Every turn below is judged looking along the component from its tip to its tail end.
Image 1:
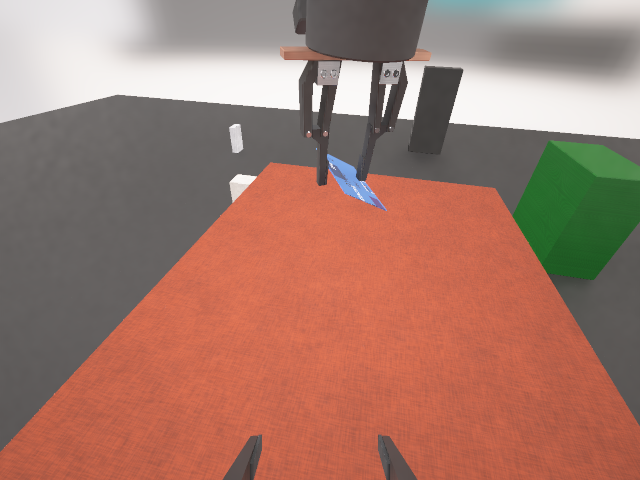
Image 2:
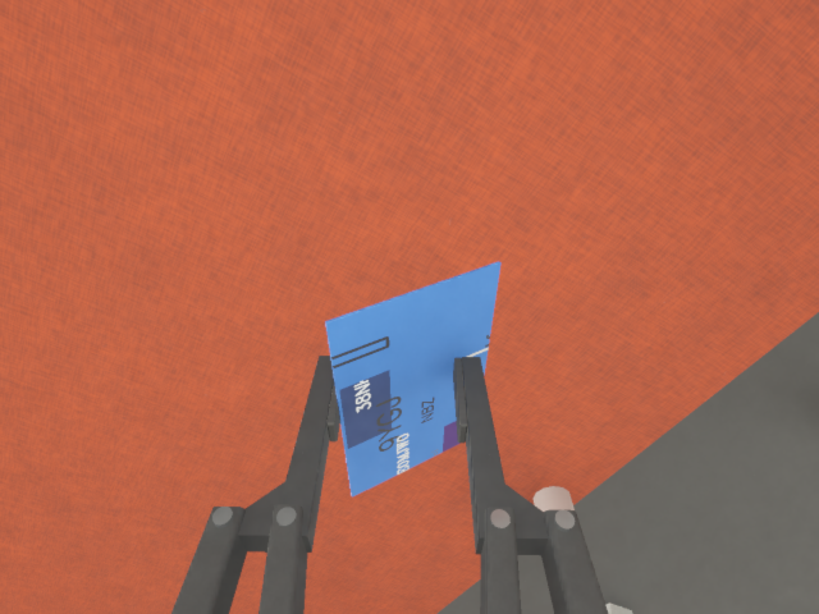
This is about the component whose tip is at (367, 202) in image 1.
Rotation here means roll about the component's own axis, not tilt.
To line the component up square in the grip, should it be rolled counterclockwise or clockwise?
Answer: Counterclockwise
